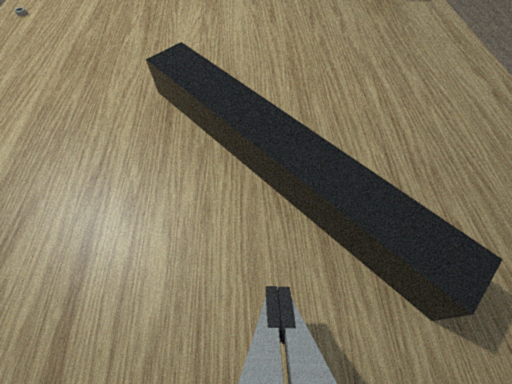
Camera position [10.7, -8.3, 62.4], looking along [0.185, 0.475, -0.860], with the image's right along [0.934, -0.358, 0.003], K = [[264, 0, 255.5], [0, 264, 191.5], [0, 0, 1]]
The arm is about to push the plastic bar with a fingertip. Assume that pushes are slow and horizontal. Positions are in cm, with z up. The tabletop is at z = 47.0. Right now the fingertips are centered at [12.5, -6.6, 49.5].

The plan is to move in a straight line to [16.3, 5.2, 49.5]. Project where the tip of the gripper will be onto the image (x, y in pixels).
[261, 106]

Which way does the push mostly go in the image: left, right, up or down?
up

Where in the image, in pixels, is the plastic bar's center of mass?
[279, 151]

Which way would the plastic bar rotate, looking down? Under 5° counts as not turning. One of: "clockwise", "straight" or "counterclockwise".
clockwise

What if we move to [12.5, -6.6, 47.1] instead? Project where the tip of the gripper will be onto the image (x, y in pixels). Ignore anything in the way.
[274, 300]

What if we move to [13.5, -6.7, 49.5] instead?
[298, 287]
